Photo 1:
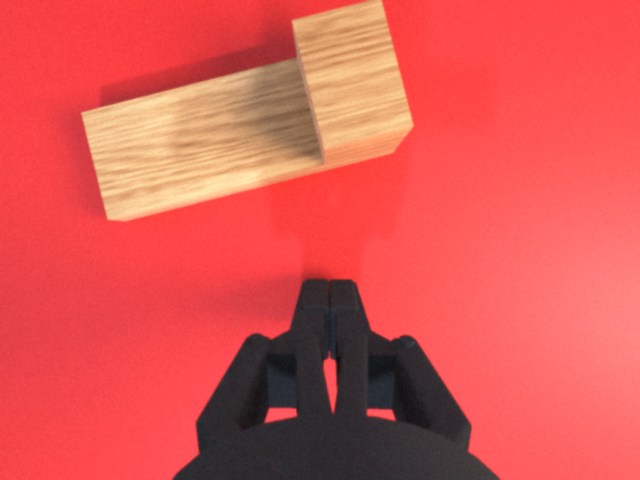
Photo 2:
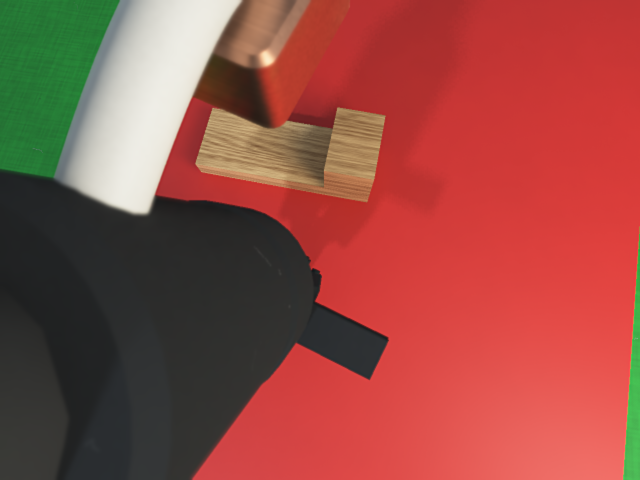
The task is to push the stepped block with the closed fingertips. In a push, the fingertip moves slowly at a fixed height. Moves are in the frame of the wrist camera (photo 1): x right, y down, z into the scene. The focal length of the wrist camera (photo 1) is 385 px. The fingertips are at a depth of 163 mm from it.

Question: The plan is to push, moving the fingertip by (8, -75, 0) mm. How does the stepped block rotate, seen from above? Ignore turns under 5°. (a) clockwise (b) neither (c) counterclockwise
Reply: c

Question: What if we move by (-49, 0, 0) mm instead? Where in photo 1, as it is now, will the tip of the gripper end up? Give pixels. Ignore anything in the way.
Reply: (212, 302)
